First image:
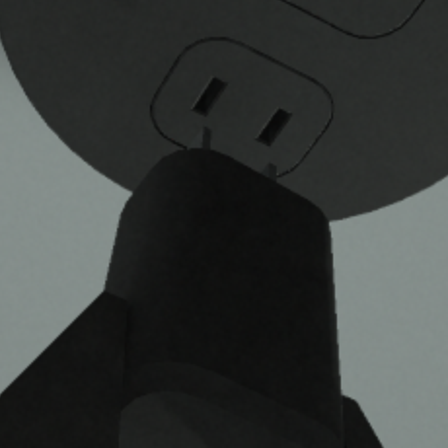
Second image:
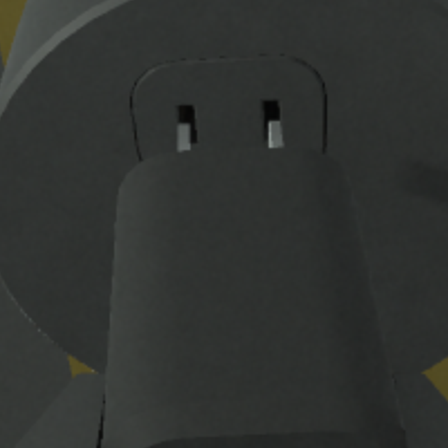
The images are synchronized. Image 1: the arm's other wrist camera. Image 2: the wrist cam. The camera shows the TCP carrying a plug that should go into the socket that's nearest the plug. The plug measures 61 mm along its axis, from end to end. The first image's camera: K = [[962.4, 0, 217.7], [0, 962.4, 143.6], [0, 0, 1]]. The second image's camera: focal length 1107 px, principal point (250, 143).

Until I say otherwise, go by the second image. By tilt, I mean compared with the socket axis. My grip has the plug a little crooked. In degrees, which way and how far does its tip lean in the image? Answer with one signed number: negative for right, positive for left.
2.5°
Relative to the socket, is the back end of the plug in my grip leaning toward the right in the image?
Yes
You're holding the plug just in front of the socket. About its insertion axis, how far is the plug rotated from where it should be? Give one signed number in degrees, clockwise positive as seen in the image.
+3.3°
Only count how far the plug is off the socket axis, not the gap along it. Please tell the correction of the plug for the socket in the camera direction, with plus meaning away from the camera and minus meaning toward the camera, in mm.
+4 mm
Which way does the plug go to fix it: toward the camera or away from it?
Away from the camera, 4 mm.
